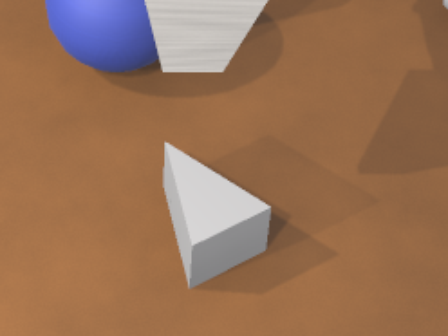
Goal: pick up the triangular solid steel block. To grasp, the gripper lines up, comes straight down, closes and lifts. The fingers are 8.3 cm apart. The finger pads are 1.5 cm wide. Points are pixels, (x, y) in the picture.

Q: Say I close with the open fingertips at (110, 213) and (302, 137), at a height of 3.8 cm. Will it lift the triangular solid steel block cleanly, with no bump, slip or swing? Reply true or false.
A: false
